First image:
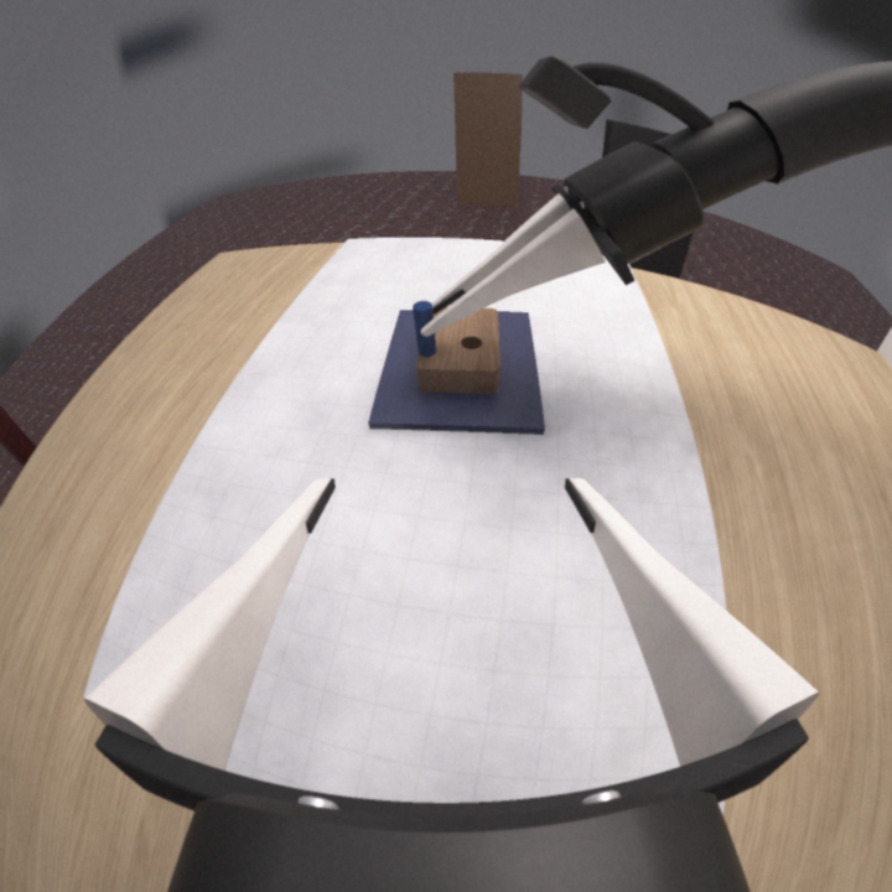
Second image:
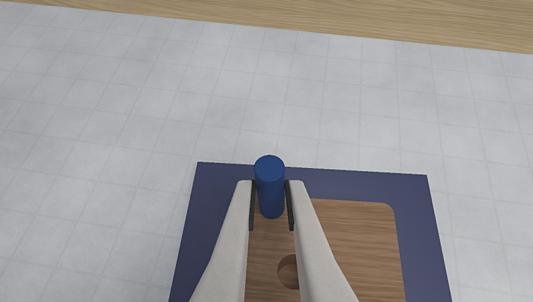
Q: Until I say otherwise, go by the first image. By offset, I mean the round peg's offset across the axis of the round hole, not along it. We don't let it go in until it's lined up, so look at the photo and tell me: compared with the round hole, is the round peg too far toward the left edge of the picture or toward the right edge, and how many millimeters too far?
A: Toward the left edge, 32 mm

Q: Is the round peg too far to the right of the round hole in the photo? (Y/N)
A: N

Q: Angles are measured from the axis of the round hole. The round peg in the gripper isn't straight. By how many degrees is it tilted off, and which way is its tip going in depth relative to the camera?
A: 2°, tip away from the camera

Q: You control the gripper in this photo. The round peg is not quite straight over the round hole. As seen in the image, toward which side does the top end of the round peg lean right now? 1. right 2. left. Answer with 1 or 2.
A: 2

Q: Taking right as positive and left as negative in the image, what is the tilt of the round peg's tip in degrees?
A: 2°

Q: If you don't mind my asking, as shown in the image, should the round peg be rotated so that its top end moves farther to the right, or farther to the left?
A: Its top end should move 2° farther to the right.

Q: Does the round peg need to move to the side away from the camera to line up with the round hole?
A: Yes

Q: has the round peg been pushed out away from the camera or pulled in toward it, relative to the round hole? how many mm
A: pulled in toward the camera, 10 mm

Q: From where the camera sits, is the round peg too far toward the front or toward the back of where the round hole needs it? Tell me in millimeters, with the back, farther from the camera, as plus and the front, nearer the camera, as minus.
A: -10 mm
